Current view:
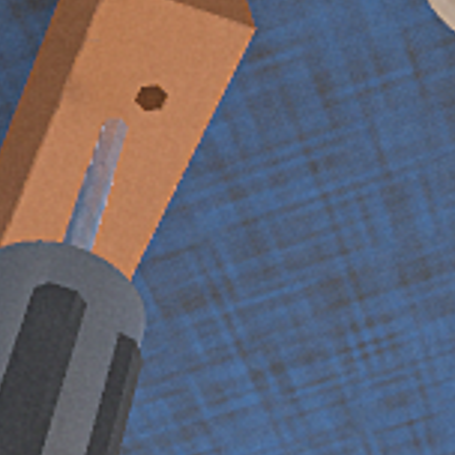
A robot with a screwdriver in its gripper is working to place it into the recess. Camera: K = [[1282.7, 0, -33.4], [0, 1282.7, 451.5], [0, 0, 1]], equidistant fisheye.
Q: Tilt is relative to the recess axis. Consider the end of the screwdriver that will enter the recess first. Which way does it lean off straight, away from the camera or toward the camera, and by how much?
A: Toward the camera, 3°
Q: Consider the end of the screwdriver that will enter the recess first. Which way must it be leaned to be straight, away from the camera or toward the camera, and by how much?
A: Away from the camera, 3°
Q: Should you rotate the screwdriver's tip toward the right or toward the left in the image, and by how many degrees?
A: Toward the left, 14°
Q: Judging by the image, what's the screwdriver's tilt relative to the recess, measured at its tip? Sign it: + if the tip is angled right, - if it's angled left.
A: 14°
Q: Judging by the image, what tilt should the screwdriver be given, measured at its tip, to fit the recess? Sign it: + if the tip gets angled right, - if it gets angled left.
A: -14°
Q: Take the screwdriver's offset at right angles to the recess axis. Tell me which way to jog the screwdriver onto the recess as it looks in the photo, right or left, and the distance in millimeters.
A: Right, 4.9 millimeters
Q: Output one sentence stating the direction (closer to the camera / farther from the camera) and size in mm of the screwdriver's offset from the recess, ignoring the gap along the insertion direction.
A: The screwdriver is 1.6 mm farther from the camera.
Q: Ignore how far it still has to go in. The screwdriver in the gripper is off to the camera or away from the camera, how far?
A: Away from the camera, 1.6 mm.
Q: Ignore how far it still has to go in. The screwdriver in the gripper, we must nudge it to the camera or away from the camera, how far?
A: To the camera, 1.6 mm.
